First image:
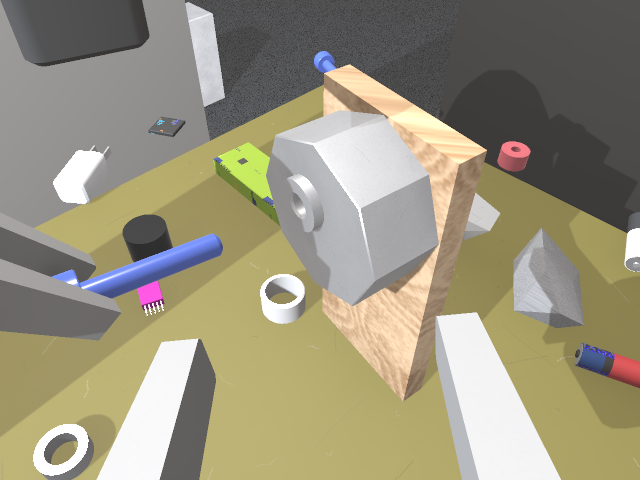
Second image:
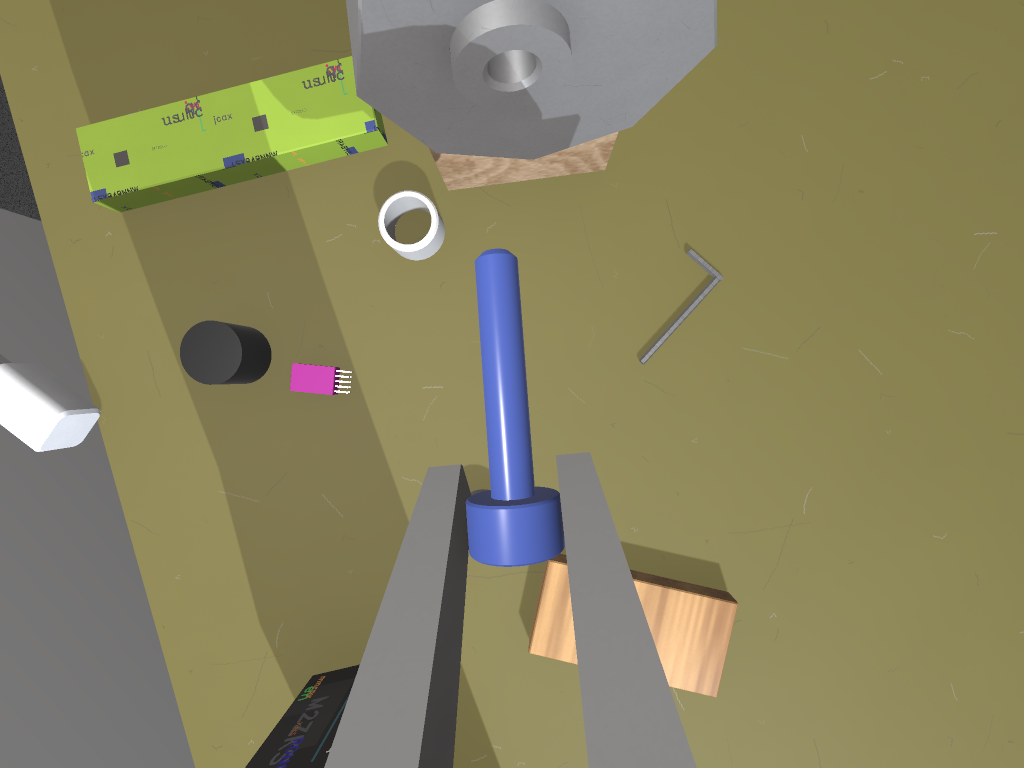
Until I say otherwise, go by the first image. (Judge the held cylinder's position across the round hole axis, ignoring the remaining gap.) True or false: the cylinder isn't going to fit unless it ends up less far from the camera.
True
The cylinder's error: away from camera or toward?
Away from the camera.
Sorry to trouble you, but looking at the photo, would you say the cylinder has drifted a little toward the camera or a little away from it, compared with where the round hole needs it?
away
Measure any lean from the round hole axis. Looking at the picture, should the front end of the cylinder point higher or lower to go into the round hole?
higher
